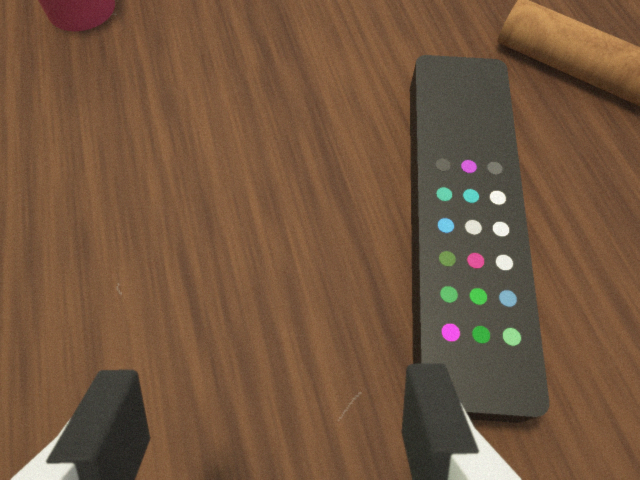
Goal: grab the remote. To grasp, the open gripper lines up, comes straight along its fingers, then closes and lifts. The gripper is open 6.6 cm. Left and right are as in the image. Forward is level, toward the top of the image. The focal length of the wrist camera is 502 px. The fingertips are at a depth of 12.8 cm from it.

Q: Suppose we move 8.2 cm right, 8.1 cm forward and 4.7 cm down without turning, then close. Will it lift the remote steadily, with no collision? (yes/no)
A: no

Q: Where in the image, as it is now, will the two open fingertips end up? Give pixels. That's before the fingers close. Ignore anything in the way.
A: [409, 216] and [568, 213]

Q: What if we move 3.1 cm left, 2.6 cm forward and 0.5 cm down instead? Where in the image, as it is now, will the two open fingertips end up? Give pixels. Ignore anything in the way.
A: [55, 314] and [286, 310]

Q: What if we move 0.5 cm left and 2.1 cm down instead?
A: [150, 416] and [375, 411]

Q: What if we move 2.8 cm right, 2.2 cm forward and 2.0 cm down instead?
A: [266, 342] and [478, 338]
